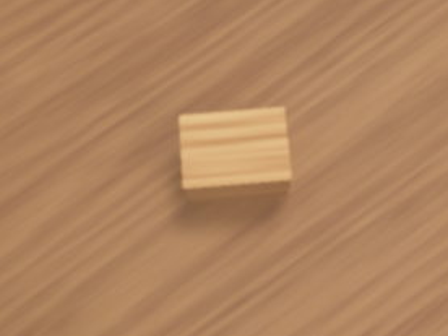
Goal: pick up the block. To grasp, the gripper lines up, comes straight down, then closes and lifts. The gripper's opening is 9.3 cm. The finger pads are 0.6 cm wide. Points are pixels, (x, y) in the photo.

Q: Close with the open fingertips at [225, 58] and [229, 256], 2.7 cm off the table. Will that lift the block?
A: Yes.
